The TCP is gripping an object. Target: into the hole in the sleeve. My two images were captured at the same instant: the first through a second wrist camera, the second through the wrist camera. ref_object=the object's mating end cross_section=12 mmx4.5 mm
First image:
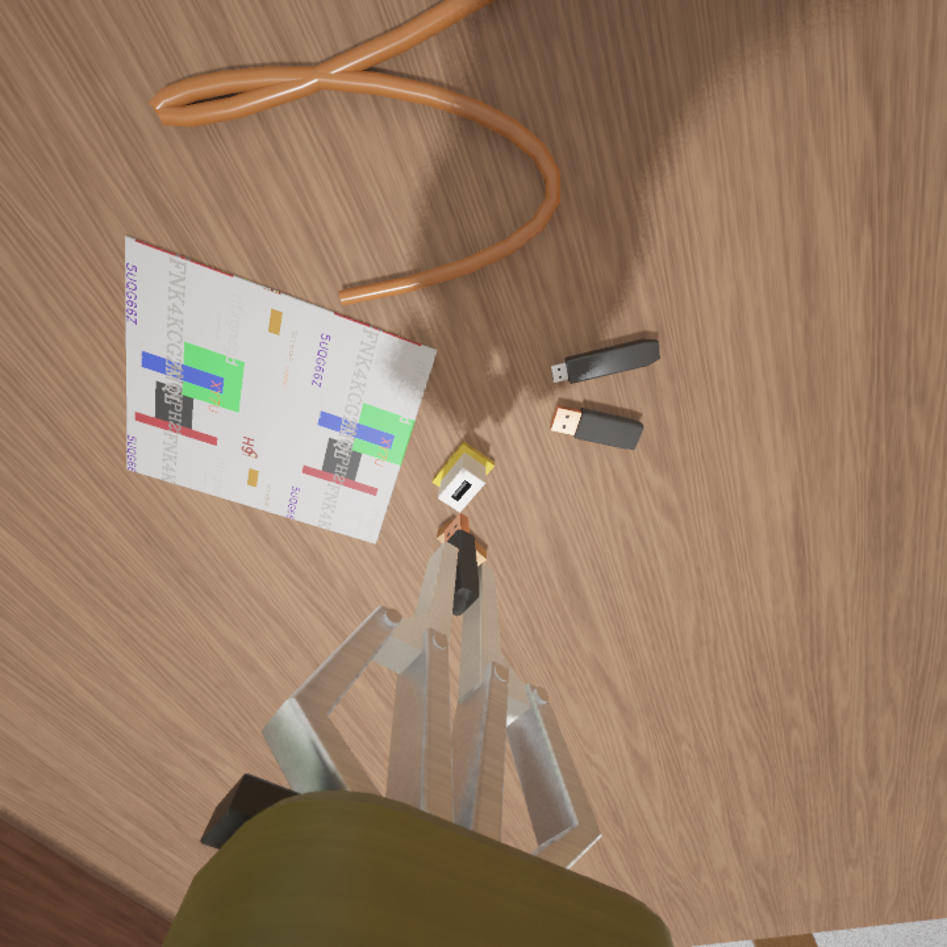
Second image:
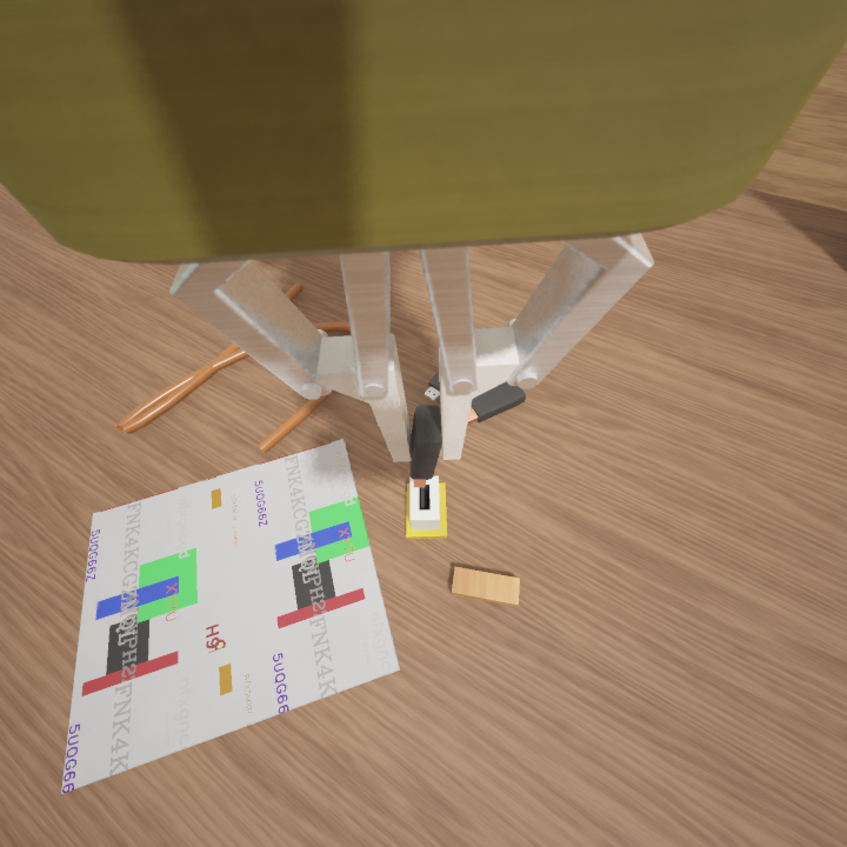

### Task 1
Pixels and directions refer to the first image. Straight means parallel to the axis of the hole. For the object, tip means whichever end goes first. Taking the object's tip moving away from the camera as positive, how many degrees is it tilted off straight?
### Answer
-5°
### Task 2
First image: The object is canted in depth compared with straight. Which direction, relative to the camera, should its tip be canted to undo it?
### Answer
Away from the camera
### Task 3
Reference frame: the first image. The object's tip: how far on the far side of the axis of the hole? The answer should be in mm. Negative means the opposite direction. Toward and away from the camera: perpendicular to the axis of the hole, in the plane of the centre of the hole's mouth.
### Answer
-0.2
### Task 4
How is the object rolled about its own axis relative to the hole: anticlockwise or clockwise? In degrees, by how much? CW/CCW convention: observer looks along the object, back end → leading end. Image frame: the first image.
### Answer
anticlockwise, 1°
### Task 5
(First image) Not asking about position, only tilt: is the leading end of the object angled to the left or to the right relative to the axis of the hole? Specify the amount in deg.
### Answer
left, 6°
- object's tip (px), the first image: (456, 524)
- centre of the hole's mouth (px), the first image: (461, 491)
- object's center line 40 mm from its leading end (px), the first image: (460, 596)
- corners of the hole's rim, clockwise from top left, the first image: (464, 479), (472, 484), (457, 502), (450, 497)
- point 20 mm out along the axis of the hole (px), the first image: (459, 513)
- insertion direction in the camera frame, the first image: [0.03, -0.46, 0.89]
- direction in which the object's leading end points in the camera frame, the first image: [-0.07, -0.54, 0.84]
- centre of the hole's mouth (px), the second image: (424, 497)
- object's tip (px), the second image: (419, 473)
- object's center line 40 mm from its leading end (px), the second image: (427, 427)
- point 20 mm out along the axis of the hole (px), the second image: (422, 481)
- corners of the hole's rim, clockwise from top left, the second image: (419, 485), (429, 484), (429, 509), (419, 510)
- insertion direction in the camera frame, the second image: [0.05, 0.49, 0.87]
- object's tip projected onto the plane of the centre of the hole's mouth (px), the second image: (422, 497)
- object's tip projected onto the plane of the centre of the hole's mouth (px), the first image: (459, 490)
